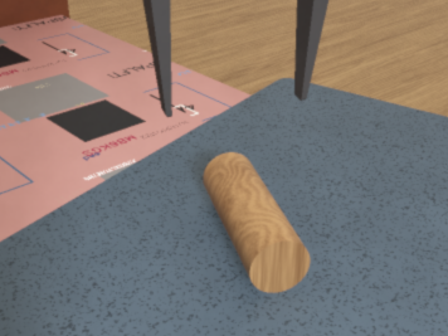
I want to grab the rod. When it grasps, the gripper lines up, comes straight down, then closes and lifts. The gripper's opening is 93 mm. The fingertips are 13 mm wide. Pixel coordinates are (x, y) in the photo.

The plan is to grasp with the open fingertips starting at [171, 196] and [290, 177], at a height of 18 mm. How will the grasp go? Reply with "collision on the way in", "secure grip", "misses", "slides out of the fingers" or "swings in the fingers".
secure grip
